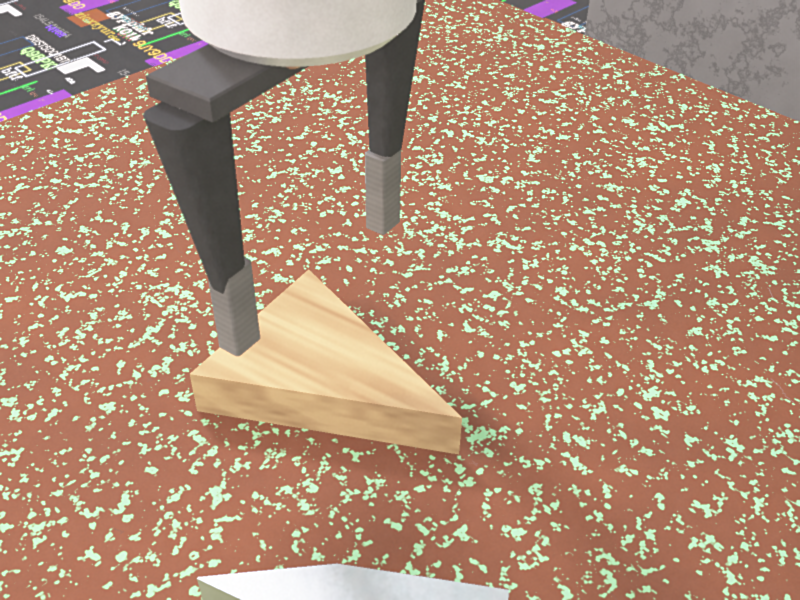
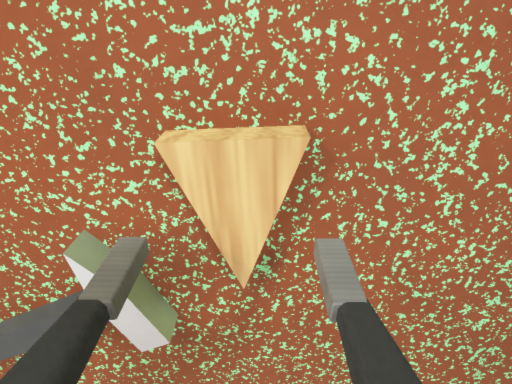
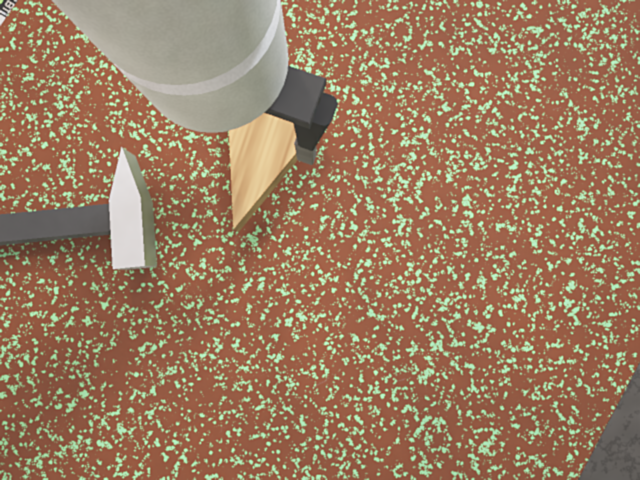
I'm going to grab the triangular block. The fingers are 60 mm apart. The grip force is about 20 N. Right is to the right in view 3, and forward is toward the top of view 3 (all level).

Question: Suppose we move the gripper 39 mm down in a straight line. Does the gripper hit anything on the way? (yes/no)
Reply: no
